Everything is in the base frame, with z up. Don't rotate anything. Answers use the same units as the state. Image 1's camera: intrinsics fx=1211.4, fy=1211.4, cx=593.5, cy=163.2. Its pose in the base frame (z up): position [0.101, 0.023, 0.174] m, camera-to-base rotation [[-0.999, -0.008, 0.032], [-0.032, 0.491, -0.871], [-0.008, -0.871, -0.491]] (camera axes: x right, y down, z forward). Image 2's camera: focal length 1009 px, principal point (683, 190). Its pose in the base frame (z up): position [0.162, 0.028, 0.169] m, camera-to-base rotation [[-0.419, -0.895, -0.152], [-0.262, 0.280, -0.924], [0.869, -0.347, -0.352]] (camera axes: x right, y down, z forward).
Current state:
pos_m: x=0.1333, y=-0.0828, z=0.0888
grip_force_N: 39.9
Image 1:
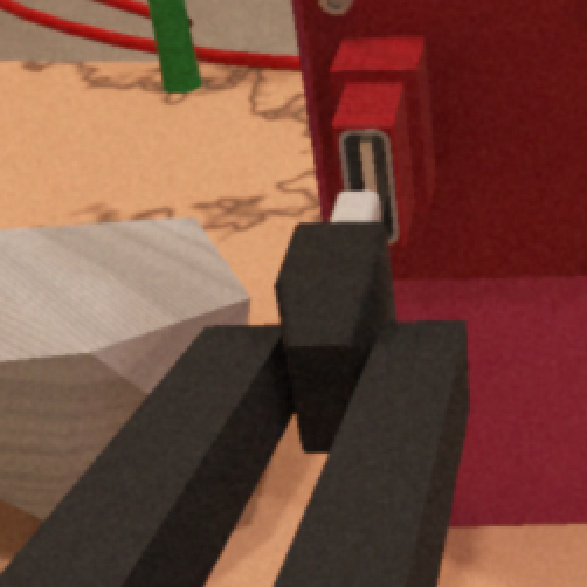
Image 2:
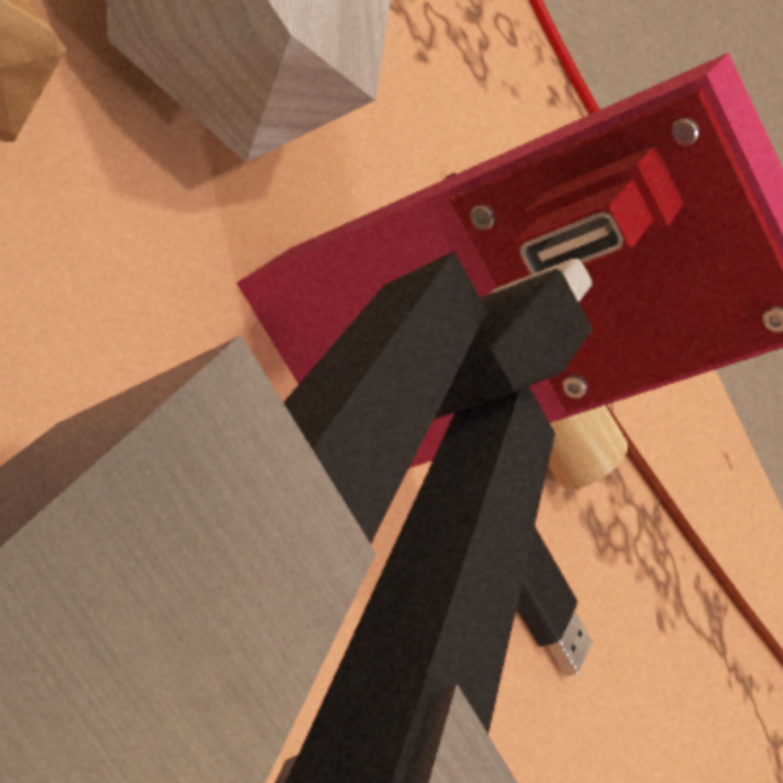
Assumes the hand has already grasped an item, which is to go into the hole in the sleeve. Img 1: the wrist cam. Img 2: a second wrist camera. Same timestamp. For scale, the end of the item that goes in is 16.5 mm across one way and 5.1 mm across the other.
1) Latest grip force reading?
39.9 N
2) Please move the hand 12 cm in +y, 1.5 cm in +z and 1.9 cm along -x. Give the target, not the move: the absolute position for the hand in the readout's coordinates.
x=0.1143, y=0.0372, z=0.1038
